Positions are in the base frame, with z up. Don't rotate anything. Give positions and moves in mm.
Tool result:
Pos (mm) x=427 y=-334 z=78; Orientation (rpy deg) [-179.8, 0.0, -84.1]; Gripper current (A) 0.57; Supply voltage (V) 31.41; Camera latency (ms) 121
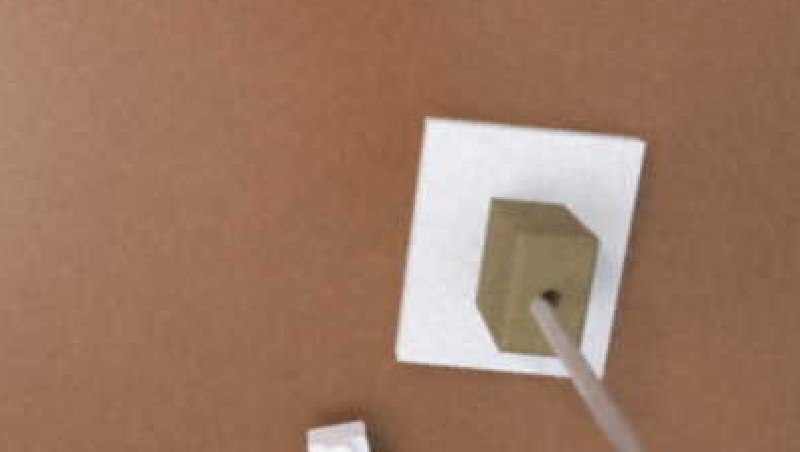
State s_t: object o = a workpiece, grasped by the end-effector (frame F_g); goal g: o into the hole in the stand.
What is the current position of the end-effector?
x=427 y=-334 z=78
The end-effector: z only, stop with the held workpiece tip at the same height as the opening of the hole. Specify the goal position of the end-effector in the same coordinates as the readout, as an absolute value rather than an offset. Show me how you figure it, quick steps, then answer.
Now at x=427 y=-334 z=78
Move by x=0 y=0 z=-3
x: 427 + 0 = 427
y: -334 + 0 = -334
z: 78 - 3 = 75
Answer: x=427 y=-334 z=75
